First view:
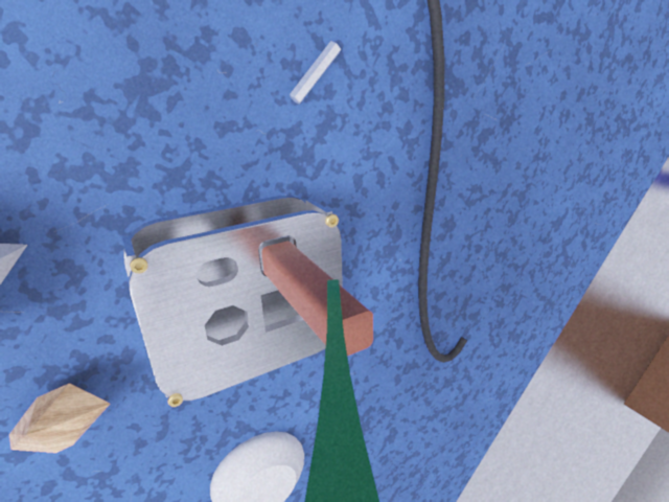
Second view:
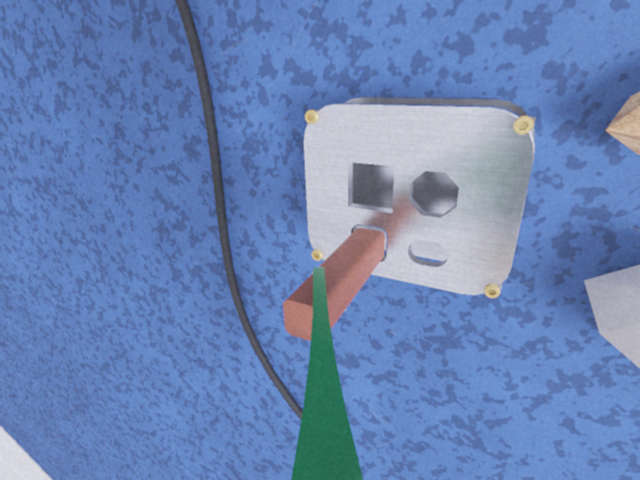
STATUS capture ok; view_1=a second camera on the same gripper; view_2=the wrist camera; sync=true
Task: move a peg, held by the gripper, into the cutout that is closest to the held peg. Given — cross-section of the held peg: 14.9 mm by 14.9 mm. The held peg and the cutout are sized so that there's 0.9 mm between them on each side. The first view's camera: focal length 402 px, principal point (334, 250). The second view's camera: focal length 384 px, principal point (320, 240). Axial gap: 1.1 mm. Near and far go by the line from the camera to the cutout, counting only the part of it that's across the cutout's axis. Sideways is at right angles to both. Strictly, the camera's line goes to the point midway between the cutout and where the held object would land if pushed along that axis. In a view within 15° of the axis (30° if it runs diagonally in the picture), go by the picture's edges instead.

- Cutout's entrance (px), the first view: (278, 256)
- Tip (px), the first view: (278, 258)
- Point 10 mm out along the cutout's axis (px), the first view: (287, 264)
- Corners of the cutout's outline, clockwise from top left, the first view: (259, 244), (293, 235), (296, 267), (263, 277)
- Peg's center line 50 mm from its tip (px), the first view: (330, 311)
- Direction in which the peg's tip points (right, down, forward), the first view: [-0.49, -0.36, 0.80]
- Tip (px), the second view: (369, 243)
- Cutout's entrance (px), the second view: (368, 243)
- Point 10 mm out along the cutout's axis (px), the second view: (361, 252)
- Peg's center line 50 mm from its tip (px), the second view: (323, 297)
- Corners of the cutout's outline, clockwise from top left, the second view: (352, 224), (386, 230), (384, 261), (352, 255)
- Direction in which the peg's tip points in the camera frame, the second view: [0.45, -0.40, 0.80]
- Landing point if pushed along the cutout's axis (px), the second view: (370, 242)
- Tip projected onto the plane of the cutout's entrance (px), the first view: (277, 257)
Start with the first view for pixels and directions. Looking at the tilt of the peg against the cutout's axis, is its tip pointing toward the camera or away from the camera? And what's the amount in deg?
0°
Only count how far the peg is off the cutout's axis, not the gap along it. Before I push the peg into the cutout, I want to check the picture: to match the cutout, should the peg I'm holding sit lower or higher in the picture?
higher
